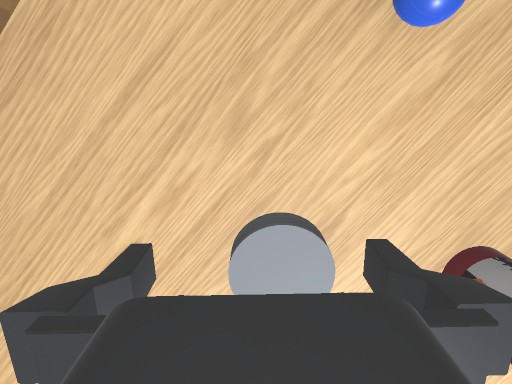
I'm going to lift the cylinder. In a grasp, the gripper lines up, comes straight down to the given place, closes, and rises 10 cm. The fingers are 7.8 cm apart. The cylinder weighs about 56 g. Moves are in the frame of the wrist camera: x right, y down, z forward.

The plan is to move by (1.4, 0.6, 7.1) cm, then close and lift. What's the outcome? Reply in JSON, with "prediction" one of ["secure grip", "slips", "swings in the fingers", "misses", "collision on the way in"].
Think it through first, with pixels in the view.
Open fingertips: (215, 246) and (346, 243)
Their height above the table: 1.2 cm
Way in: clear.
The fingers overlap it by 0.8 cm from their tips.
Width at the pads: 5.9 cm
Once gripped, the pads press on it about 10° from head-on.
Weight: about 56 g
Center of mass: (280, 265), 1.5 cm horizontally from the middle of where it's gripped
The pads can hold that.
Answer: {"prediction": "secure grip"}

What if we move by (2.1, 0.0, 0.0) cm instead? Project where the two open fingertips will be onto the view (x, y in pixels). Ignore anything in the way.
(210, 261) and (420, 257)

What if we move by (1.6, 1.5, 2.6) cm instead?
(208, 283) and (380, 280)

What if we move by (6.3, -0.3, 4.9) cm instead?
(303, 236) and (452, 233)

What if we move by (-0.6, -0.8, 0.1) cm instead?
(138, 240) and (346, 236)

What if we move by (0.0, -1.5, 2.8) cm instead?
(173, 215) and (343, 212)

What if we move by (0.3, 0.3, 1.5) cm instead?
(173, 261) and (360, 258)
